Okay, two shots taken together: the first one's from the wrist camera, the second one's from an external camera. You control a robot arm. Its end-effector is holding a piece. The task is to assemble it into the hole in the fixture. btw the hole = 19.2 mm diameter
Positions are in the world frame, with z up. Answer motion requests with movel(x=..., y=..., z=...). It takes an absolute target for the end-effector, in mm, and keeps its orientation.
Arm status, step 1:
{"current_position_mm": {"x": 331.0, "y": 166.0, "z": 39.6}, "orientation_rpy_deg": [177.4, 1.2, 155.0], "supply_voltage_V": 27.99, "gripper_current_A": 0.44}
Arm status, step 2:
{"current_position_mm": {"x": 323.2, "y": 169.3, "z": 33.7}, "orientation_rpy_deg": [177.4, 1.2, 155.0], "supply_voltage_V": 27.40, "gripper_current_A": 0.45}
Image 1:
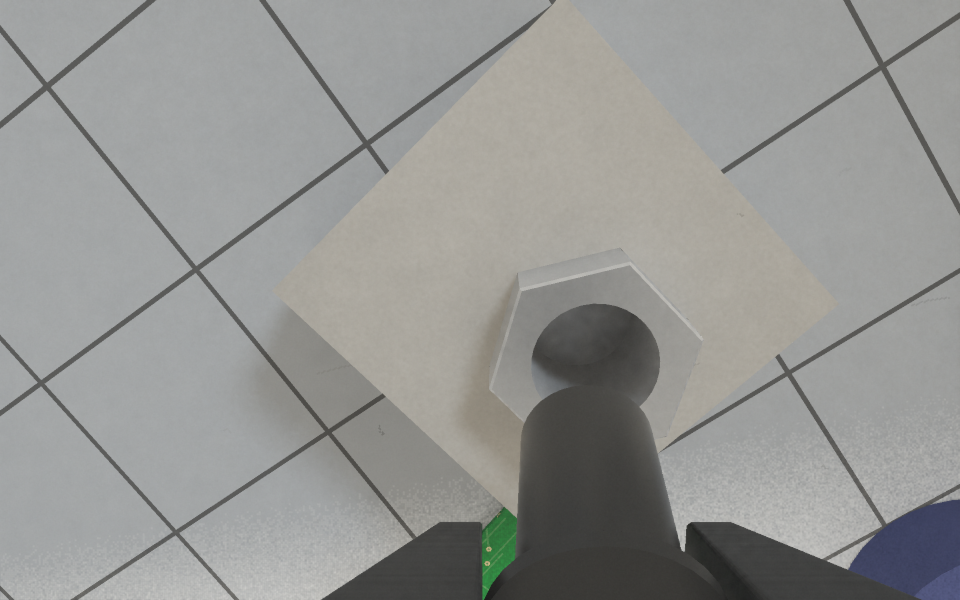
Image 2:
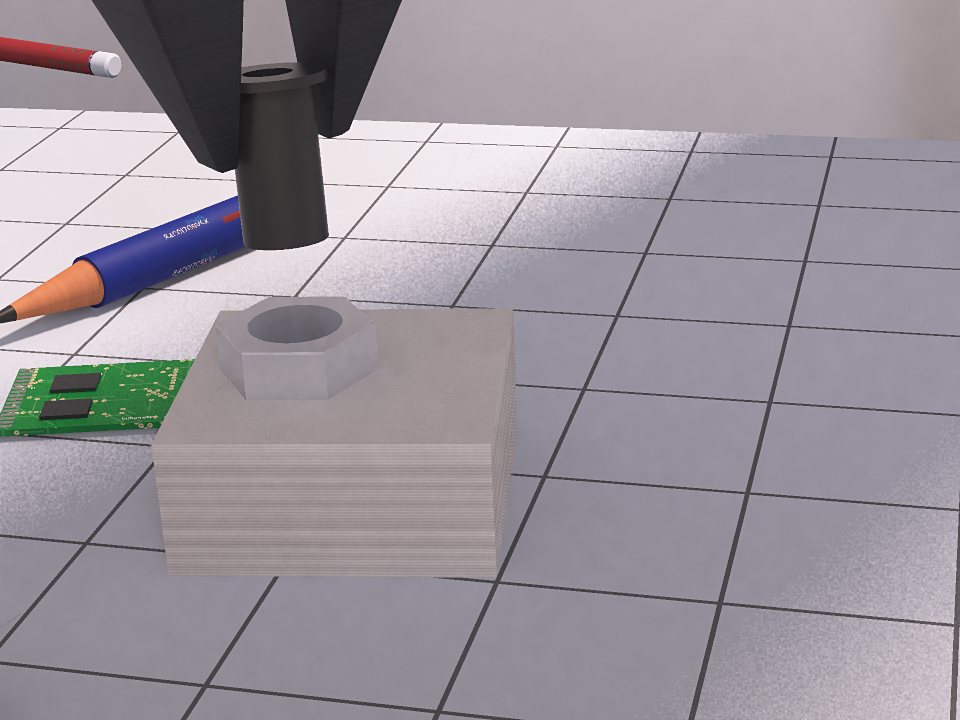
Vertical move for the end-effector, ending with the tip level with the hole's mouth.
movel(x=323.2, y=169.3, z=17.6)
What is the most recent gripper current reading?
0.45 A
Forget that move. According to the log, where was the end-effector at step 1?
{"x": 331.0, "y": 166.0, "z": 39.6}
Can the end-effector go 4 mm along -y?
movel(x=323.2, y=165.3, z=33.7)
